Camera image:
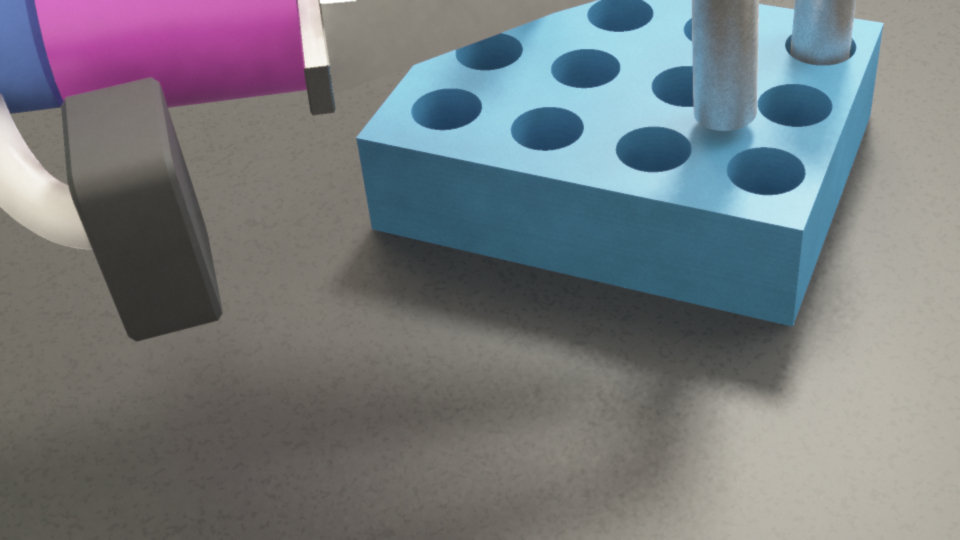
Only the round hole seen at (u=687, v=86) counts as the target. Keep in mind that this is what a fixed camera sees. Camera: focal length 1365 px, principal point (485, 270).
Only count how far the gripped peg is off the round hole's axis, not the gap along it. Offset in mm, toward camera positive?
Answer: 21 mm

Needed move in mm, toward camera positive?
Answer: -21 mm

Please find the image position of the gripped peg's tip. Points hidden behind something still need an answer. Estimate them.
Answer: (725, 111)

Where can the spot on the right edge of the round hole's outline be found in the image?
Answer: (723, 86)

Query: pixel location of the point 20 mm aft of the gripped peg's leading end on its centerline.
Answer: (725, 56)

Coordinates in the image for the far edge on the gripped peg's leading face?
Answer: (725, 93)

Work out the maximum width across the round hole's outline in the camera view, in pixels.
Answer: 72

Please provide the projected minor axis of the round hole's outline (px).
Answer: 41

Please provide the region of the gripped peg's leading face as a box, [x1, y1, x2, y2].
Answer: [693, 93, 756, 130]

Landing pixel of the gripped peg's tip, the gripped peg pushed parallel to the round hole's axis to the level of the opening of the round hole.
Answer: (724, 126)

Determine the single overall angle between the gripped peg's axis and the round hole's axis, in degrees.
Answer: 2
